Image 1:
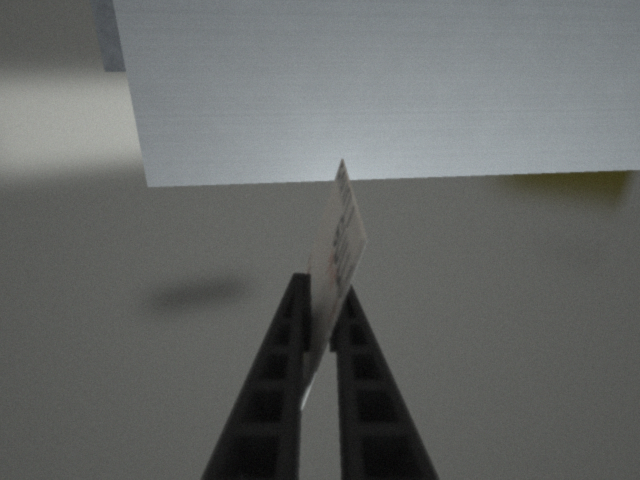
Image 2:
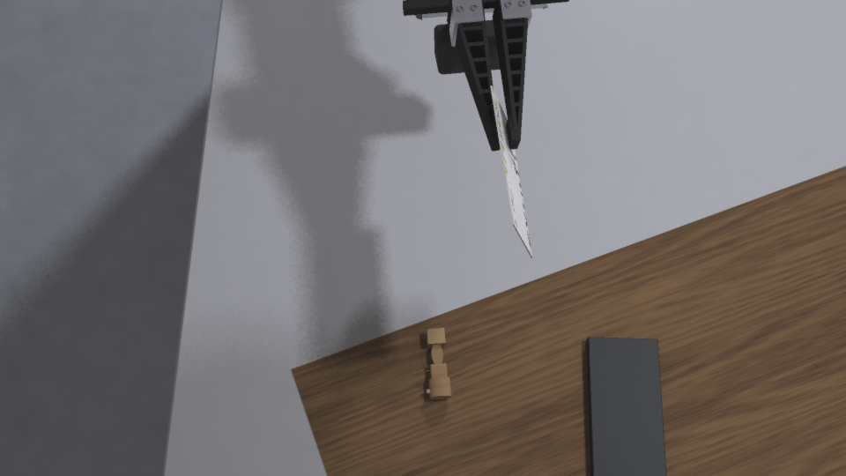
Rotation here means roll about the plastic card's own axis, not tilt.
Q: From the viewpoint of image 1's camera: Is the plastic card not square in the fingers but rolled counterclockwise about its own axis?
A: no
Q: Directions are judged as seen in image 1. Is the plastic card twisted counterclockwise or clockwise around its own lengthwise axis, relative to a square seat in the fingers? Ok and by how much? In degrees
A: clockwise, 17°
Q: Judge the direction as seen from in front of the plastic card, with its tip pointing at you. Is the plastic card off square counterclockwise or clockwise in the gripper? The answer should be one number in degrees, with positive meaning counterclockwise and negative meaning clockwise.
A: 17
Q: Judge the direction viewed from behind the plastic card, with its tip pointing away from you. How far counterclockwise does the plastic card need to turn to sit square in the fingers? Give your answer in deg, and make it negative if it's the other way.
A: 17
